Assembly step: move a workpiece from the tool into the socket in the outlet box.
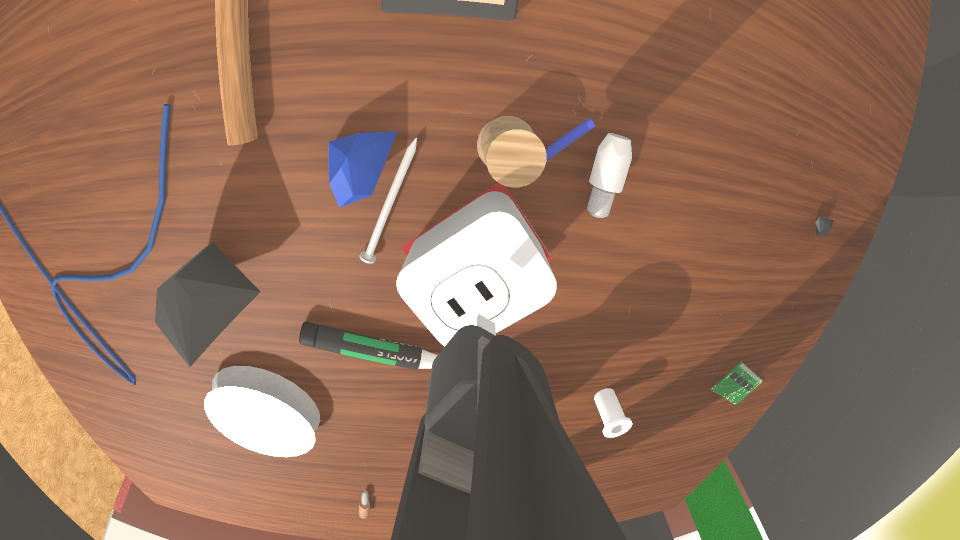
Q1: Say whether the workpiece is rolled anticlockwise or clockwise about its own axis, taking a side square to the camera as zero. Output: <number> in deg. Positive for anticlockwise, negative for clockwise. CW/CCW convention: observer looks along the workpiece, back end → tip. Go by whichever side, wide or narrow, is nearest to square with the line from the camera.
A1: -35
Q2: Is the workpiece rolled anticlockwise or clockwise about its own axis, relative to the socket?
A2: Anticlockwise
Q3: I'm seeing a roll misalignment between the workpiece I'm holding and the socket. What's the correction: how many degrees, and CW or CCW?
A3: 21° CW
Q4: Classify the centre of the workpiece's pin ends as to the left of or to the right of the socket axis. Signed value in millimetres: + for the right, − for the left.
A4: 2.1
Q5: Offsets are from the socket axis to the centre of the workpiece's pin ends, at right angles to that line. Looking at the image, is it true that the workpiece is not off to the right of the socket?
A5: No
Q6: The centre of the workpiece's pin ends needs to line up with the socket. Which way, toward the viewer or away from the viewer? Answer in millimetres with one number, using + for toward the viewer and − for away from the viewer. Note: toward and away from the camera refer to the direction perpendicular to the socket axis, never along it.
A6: 2.6
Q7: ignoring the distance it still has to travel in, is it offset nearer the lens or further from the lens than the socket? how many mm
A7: further from the lens, 2.6 mm
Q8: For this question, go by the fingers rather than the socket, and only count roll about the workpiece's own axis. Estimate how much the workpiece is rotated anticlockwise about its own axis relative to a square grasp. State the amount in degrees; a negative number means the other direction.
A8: 0
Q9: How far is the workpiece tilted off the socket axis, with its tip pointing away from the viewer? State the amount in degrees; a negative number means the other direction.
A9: 0
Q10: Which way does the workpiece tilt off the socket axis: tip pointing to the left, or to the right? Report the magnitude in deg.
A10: 1° left
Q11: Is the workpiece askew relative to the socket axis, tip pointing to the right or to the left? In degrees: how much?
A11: 1° left
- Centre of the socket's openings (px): (470, 299)
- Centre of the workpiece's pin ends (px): (474, 332)
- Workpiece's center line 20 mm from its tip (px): (475, 369)
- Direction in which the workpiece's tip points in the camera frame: [-0.02, -0.41, 0.91]
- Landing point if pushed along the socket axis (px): (475, 305)
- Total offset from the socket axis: 3.3 mm
